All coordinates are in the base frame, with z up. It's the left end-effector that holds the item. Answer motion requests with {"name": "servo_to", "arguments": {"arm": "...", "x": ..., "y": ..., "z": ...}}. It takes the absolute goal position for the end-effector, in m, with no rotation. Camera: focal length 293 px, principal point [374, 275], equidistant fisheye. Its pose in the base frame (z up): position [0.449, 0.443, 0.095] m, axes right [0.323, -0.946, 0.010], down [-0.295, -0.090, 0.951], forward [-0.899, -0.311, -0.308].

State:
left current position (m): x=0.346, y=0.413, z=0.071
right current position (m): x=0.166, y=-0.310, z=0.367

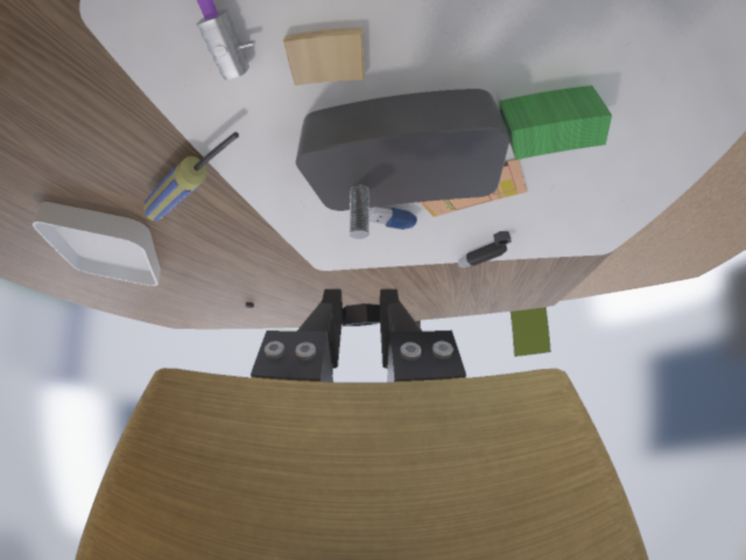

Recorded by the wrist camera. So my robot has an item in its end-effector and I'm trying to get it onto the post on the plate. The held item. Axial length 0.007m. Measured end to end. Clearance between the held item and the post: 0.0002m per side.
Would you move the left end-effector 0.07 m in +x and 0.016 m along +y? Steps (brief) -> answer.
Now at x=0.346, y=0.413, z=0.071
Move by x=0.070, y=0.016, z=0.000
x: 0.346 + 0.070 = 0.416
y: 0.413 + 0.016 = 0.429
z: 0.071 + 0.000 = 0.071
So: {"name": "servo_to", "arguments": {"arm": "left", "x": 0.416, "y": 0.429, "z": 0.071}}
